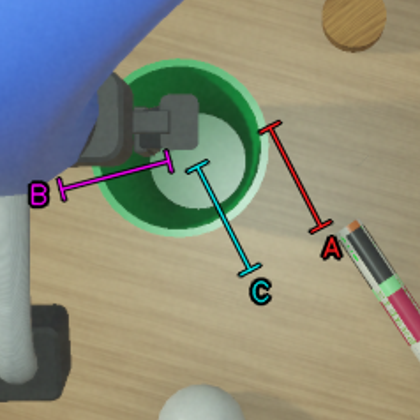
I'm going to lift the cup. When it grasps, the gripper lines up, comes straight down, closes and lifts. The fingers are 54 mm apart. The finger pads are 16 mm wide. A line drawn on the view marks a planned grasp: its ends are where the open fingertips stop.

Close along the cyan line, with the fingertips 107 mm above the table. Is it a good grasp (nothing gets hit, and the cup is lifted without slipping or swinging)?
Yes.
